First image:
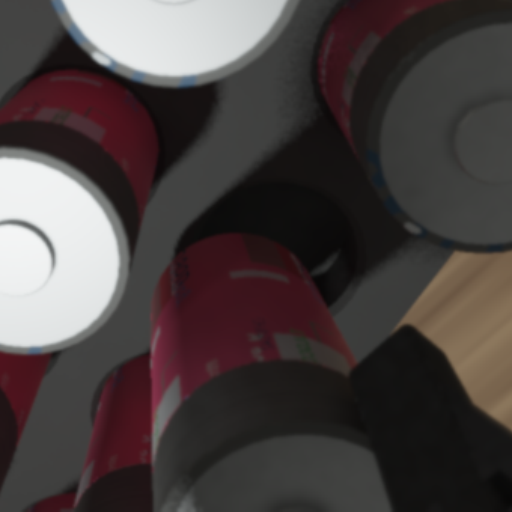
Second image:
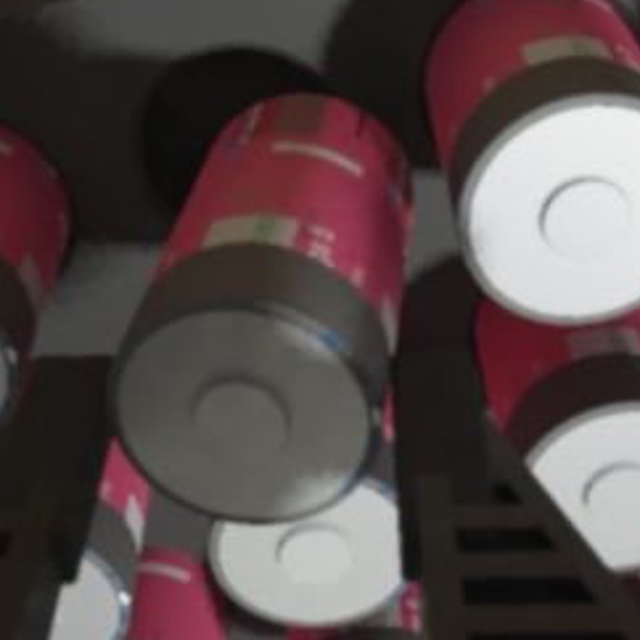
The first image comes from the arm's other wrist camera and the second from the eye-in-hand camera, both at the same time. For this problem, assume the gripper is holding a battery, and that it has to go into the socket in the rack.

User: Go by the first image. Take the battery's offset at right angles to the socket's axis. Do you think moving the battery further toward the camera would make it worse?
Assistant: No
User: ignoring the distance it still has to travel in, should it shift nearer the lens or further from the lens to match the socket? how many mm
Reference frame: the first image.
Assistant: nearer the lens, 5.1 mm
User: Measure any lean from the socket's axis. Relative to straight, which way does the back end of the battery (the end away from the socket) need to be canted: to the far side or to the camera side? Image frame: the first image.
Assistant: Far side
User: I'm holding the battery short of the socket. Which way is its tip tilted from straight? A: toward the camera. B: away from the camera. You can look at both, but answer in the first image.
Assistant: B
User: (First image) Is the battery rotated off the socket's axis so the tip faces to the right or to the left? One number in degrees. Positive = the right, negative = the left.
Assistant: -6
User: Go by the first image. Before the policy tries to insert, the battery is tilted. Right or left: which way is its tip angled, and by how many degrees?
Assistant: Left, 6 degrees
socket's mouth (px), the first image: (277, 259)
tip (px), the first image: (233, 310)
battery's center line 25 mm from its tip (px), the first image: (251, 379)
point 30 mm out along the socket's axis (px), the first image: (290, 342)
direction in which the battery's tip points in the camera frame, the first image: [-0.03, -0.23, 0.97]
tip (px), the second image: (309, 194)
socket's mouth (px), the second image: (242, 152)
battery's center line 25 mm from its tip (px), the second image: (286, 271)
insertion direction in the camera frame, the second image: [-0.03, -0.57, 0.82]
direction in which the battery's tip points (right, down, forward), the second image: [0.11, -0.57, 0.82]
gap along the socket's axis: 10.4 mm
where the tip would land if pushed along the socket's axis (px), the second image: (308, 165)
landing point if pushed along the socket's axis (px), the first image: (232, 284)
